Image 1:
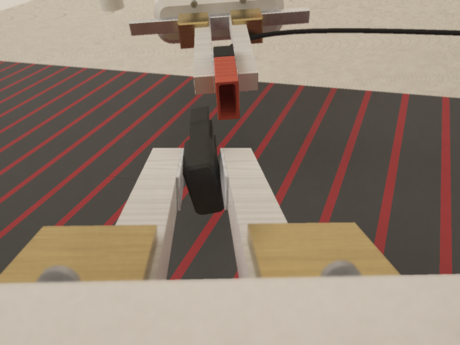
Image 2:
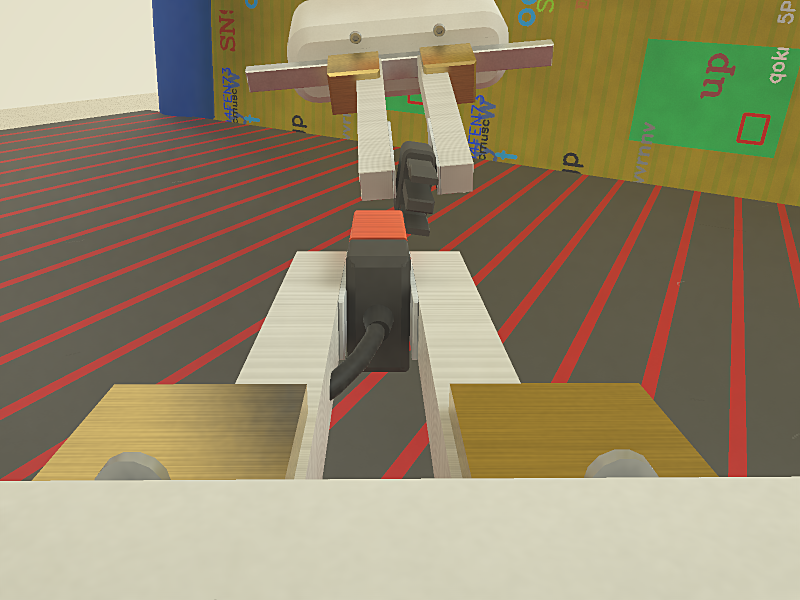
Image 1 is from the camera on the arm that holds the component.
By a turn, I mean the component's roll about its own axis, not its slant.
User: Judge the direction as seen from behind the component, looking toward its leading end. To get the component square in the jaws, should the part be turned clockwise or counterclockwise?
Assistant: Clockwise
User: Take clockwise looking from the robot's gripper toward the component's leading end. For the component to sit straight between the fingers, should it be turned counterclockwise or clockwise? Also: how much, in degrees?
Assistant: 12.9° clockwise
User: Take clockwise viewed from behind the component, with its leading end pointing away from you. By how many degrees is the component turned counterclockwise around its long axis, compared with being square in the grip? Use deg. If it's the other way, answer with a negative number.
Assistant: 12.9
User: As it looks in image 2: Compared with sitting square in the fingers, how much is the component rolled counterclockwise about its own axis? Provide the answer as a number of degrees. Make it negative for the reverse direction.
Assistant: -12.9
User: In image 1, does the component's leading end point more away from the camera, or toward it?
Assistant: Away
